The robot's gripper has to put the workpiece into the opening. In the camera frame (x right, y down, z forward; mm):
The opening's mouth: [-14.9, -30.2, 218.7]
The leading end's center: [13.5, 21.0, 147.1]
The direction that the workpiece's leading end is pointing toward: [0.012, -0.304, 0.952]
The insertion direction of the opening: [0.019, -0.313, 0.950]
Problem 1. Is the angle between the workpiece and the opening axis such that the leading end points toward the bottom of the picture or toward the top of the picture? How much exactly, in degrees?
down, 1°
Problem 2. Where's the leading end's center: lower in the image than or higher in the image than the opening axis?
lower
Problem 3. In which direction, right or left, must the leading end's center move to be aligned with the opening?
left
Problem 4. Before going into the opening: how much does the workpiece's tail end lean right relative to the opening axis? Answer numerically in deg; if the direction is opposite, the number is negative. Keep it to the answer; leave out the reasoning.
0
